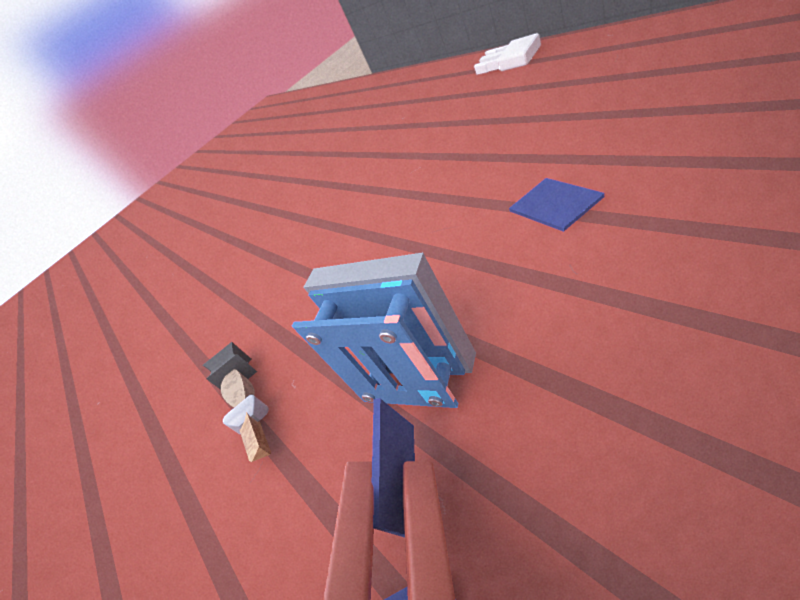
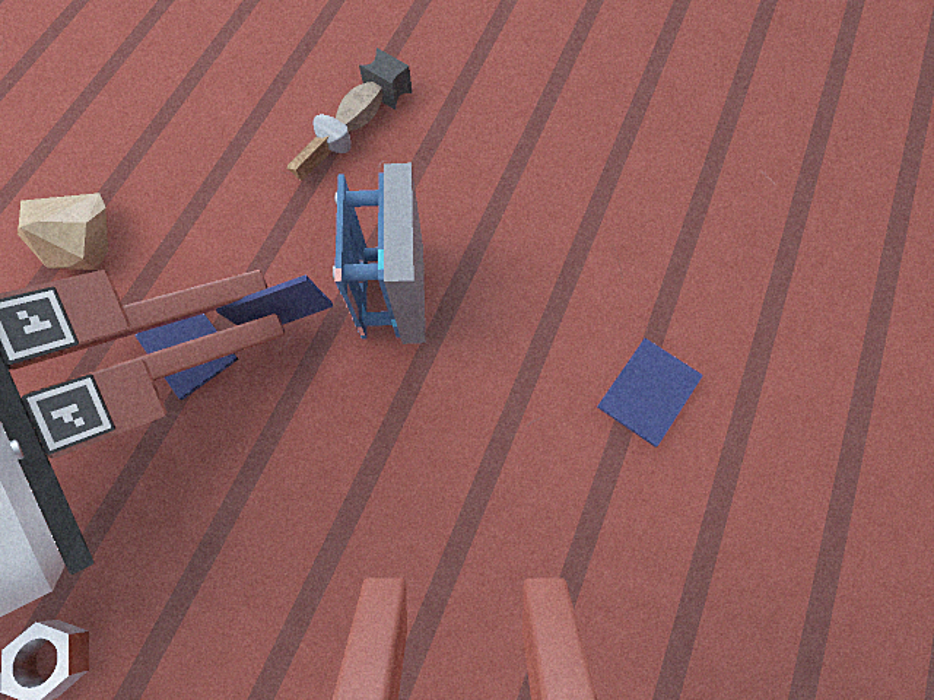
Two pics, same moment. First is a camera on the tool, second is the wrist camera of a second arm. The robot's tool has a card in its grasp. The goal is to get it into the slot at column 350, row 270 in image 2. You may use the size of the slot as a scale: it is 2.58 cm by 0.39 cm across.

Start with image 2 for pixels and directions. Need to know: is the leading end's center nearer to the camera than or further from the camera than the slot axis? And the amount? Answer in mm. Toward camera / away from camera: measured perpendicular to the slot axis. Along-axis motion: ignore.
3 mm further
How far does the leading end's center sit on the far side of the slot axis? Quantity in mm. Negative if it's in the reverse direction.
3
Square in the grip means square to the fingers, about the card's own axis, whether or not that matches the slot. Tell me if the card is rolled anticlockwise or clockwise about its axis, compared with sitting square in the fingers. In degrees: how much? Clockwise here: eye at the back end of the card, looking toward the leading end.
26° anticlockwise
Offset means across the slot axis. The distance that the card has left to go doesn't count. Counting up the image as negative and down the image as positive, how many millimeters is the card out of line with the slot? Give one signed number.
+7 mm
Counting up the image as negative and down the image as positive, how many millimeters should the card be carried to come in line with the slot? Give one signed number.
-7 mm
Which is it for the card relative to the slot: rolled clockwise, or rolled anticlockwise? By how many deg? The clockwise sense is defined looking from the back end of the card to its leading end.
2° clockwise
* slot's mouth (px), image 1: (385, 370)
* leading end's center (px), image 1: (395, 412)
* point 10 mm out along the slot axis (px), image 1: (375, 398)
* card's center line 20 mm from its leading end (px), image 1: (395, 483)
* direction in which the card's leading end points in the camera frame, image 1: [0.00, -0.81, 0.59]
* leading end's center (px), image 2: (320, 291)
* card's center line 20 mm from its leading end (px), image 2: (266, 310)
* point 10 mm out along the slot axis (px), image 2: (320, 272)
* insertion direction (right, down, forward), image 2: [1.00, -0.05, 0.01]
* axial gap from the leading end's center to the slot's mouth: 11 mm
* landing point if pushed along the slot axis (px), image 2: (353, 290)
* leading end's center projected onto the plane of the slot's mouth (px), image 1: (405, 380)
